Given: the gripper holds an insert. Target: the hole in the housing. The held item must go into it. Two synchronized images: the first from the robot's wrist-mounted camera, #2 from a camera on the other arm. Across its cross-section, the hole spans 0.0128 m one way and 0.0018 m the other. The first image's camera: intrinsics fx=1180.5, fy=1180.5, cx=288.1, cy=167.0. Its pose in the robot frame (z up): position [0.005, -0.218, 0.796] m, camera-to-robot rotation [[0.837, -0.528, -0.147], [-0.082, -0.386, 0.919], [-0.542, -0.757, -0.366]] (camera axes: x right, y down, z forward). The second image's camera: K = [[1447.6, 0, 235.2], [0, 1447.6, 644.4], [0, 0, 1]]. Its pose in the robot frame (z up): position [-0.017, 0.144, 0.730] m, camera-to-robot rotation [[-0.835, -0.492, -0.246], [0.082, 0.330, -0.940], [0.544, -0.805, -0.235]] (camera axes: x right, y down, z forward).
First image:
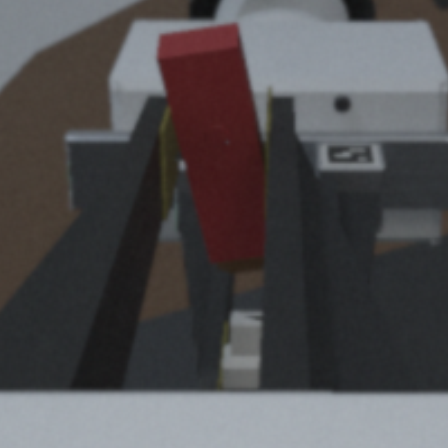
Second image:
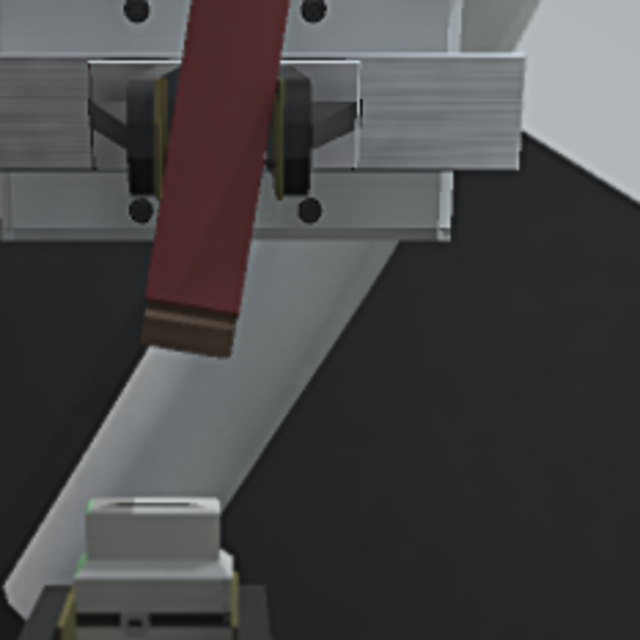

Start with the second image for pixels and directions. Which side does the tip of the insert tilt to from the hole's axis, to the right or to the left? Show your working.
Tip at (185, 352)
30 mm back along its center line: (223, 112)
If it were straight, that would be at (182, 100)
The difference has a component of 42.8 px to the right
At about 8.18 px/mm, that's 42.8 / 8.18 = 5.2 mm
Its tail end leans asin(5.2 / 30) = 10° that way, so its tip points to the left
So: left

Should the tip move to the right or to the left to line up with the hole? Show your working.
Tip at (185, 352), hole at (153, 504)
Gap along the axis ≈ 16.1 mm
Pushed straight in, it lands at (187, 475)
Its miss has a component of 34.5 px to the right
Scale that way ≈ 7.88 px/mm
Offset = 34.5 / 7.88 = 4.4 mm
So: left

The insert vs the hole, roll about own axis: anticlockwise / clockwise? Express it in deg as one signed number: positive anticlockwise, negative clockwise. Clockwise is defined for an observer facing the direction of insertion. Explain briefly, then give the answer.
Across its tip, its midline runs from (144, 345) to (226, 359)
Matched to the hole, that would run from (144, 345) to (226, 359)
So it's rolled about 0°
So: 0

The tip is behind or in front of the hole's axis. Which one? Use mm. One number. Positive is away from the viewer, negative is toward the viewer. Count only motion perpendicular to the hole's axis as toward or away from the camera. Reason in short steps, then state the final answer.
The second image: tip at (185, 352), hole at (153, 504)
The first image: tip at (252, 268), hole at (275, 317)
Let g be the gap along the axis, d the offset away from the second image's camera, and s the offset to the right in the second image
s ≈ 4.4 mm
In the second image it looks 19.1 mm out along the axis: 0.96 g + 0.28 d = 19.1
In the first image it looks 8.2 mm out along the axis: 0.89 g - 0.46 d - 0.02 s = 8.2
Solving: g = 16.1 mm, d = 13.1 mm
So: 13.1

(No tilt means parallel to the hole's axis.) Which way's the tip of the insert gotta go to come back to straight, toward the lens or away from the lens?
Away

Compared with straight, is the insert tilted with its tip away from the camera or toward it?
It's tilted with its tip toward the camera.
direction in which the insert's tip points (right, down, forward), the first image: [0.16, 0.79, 0.59]
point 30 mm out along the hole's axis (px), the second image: (147, 252)
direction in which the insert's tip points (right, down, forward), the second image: [-0.16, 0.98, 0.09]
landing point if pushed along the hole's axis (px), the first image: (252, 353)
